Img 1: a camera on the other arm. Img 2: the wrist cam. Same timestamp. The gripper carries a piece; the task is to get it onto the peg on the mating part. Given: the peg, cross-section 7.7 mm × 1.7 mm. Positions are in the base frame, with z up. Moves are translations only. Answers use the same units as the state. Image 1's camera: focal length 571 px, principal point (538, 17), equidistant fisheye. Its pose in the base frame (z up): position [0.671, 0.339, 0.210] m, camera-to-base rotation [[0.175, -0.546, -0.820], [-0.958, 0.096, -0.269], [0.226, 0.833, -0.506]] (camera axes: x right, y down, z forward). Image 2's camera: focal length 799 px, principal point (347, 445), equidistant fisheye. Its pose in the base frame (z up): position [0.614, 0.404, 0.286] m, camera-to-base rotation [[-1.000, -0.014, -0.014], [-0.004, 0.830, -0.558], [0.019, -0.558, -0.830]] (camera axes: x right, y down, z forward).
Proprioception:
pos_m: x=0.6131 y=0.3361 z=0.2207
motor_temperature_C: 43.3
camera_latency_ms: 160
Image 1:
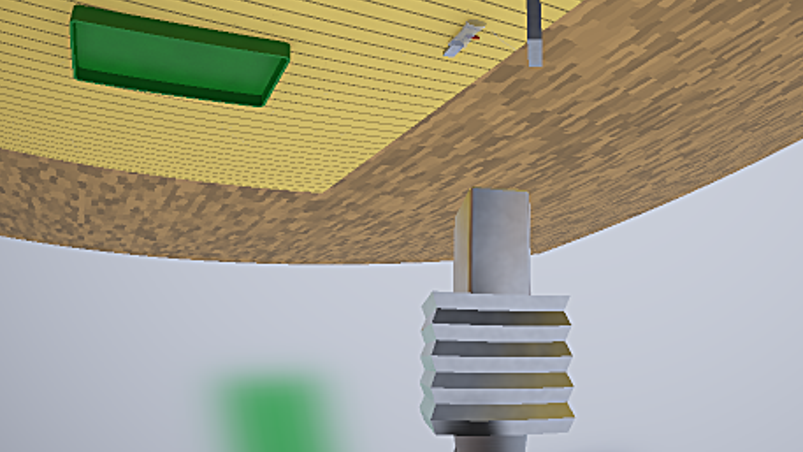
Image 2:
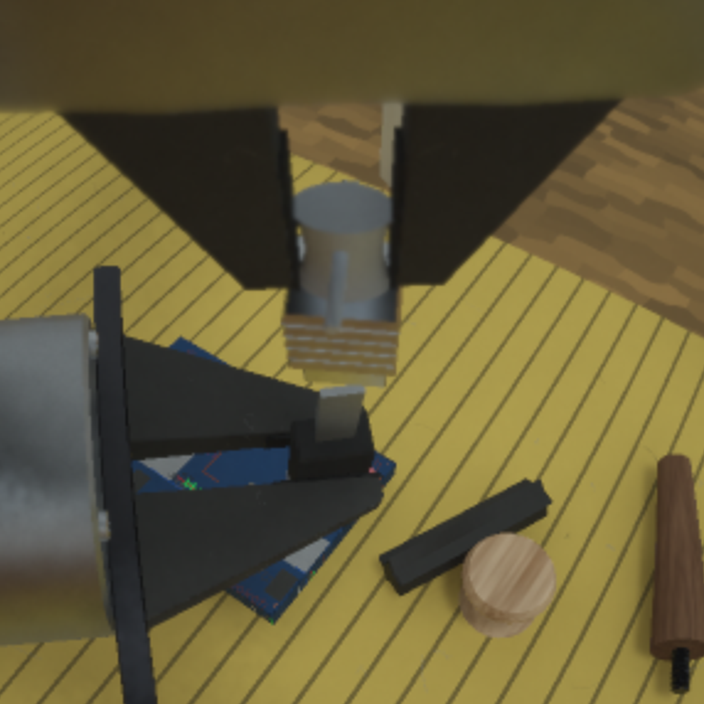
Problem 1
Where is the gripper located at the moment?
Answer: x=0.6131 y=0.3361 z=0.2207
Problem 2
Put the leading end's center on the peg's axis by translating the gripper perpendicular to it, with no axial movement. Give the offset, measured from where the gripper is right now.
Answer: x=-0.0010 y=-0.0055 z=0.0010
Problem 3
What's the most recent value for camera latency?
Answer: 160 ms
